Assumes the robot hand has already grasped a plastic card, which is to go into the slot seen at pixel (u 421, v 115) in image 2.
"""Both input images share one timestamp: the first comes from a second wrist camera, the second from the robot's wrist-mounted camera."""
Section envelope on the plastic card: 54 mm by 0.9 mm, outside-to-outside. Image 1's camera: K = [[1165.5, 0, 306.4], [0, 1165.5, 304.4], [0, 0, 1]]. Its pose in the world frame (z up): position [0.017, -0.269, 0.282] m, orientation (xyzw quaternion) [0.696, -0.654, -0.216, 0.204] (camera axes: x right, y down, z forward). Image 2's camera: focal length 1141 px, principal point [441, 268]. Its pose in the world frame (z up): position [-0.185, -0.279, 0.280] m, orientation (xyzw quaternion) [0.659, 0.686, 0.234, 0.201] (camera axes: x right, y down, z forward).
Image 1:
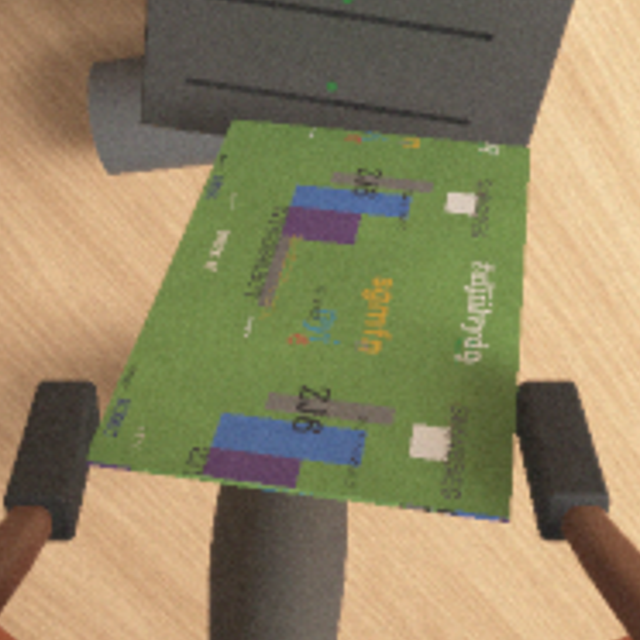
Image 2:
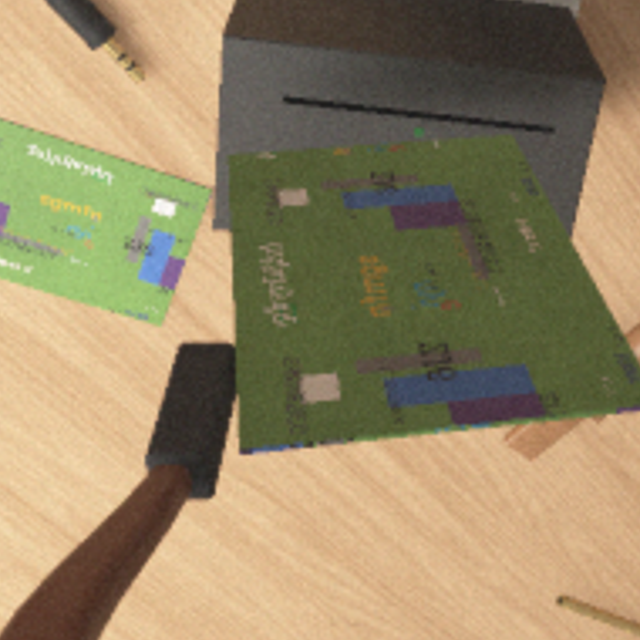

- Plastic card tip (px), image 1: [379, 134]
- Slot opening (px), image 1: [328, 102]
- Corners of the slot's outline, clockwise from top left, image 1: [190, 78], [466, 119], [464, 125], [190, 84]
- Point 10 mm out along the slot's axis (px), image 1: [326, 130]
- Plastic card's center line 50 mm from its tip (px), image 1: [336, 309]
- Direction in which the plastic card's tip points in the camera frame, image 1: [0.17, -0.63, 0.76]
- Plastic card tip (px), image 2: [372, 146]
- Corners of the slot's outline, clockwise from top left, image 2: [288, 96], [551, 126], [550, 133], [287, 103]
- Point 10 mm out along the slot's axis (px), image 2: [422, 134]
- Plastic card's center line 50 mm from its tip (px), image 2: [413, 282]
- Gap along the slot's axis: 13 mm
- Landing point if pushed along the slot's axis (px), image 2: [372, 121]
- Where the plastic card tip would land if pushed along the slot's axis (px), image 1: [379, 98]

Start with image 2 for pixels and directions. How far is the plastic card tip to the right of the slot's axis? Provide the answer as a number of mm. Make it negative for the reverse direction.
-10

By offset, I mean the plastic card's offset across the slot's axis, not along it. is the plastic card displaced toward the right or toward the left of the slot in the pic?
toward the left

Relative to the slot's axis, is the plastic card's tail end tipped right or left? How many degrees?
Right, 7 degrees

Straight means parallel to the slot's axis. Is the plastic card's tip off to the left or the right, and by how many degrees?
The left, 7°

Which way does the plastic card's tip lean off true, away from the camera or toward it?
Toward

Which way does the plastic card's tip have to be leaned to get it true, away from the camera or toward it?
Away

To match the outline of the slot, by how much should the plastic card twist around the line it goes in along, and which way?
Clockwise, 8°.

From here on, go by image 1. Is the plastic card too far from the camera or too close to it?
Too close to the camera, by 1 mm.

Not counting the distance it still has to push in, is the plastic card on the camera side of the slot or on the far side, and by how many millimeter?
On the camera side, 1 mm.

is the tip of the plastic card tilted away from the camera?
yes
